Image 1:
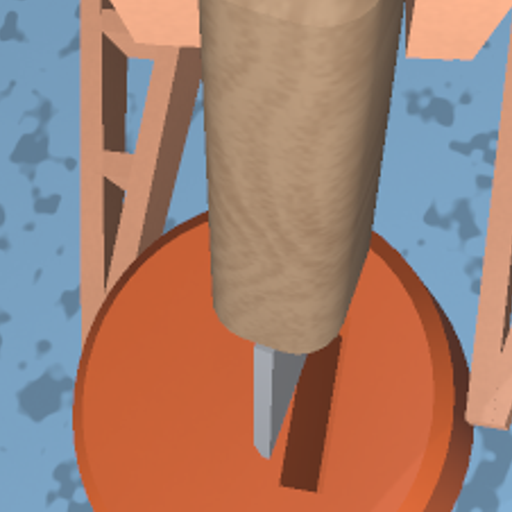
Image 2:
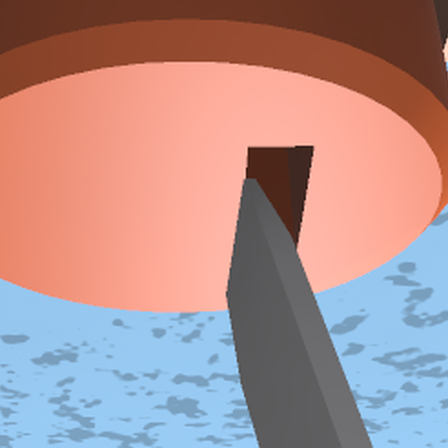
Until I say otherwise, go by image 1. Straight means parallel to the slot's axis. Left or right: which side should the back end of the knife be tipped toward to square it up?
Left
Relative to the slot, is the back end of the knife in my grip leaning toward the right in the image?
Yes
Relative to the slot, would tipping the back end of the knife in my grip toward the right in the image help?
No
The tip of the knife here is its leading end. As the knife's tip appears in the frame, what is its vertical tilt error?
Tip tilted down
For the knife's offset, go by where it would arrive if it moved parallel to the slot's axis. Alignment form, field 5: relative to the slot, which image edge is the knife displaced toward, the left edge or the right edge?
Left edge
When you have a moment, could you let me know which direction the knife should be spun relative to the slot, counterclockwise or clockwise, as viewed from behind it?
Counterclockwise
